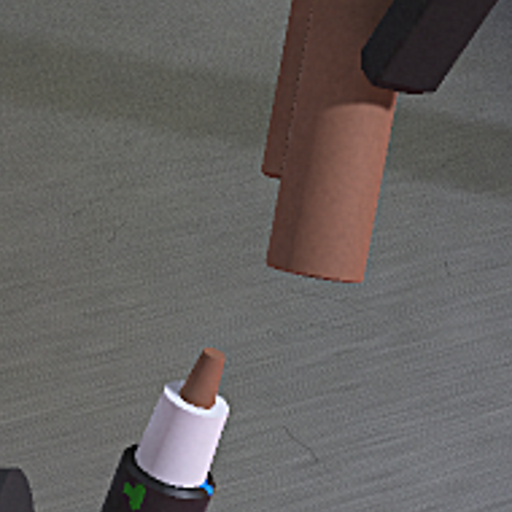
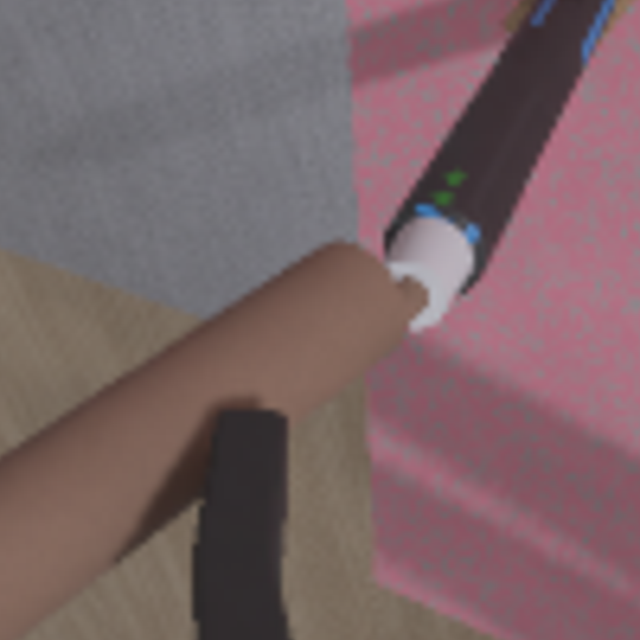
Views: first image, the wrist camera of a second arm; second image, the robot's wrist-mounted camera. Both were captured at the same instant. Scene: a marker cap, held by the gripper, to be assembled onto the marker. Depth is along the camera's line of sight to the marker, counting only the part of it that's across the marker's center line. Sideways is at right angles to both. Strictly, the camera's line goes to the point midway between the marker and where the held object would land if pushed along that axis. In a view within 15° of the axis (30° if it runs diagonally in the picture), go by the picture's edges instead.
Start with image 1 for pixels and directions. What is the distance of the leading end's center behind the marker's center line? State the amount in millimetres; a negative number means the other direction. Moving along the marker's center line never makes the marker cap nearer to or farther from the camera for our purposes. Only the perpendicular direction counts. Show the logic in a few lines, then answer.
Image 1: leading end at (313, 273), marker at (214, 353)
Image 2: leading end at (356, 298), marker at (392, 324)
Let g be the gap along the axis, d the offset away from image 1's camera, and s the offset to the right in image 1
s ≈ 7.2 mm
In image 1 it looks 12.7 mm out along the axis: 0.92 g + 0.38 d - 0.01 s = 12.7
In image 2 it looks -4.0 mm across the axis (right is positive): -0.97 d + 0.24 s = -4.0
Solving: g = 11.4 mm, d = 5.9 mm
So: +5.9
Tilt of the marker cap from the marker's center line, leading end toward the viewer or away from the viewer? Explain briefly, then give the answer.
If it were straight, the marker cap would be seen about 71° from end-on
It's seen about 85° from end-on
Its tail end leans 85 - 71 = 14° away from the viewer, so its leading end points toward the viewer
So: Toward
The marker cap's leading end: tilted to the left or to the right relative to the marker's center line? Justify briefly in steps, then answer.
Leading end at (313, 273)
30 mm back along its center line: (360, 18)
If it were straight, that would be at (409, 36)
The difference has a component of 51.9 px to the left
At about 8.83 px/mm, that's 51.9 / 8.83 = 5.9 mm
Its tail end leans asin(5.9 / 30) = 11° that way, so its leading end points to the right
So: Right
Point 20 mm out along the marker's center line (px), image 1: (275, 198)
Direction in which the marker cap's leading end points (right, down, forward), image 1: [-0.18, 0.98, 0.04]
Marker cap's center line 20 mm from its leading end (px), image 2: (212, 401)
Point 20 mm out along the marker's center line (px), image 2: (328, 436)
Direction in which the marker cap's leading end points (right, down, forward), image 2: [0.60, -0.45, 0.66]
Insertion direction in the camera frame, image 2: [0.32, -0.53, 0.78]
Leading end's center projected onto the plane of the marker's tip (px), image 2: (392, 241)
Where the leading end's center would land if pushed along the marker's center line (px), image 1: (279, 358)
